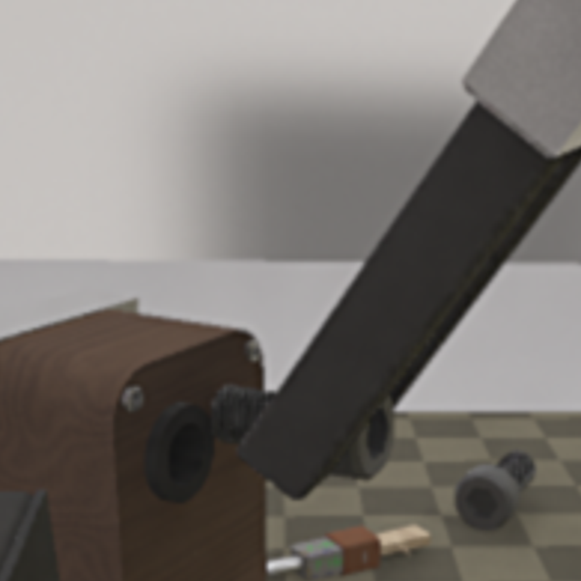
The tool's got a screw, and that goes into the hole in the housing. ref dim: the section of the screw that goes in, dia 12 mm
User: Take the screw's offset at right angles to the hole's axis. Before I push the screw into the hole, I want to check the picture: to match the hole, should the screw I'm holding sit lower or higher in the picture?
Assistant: lower

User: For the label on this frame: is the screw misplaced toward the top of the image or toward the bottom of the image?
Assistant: Top

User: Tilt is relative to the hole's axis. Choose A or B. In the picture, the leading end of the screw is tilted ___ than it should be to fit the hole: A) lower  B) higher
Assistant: A

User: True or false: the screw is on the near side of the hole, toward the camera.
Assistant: False

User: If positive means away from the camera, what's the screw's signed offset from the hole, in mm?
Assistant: +9 mm
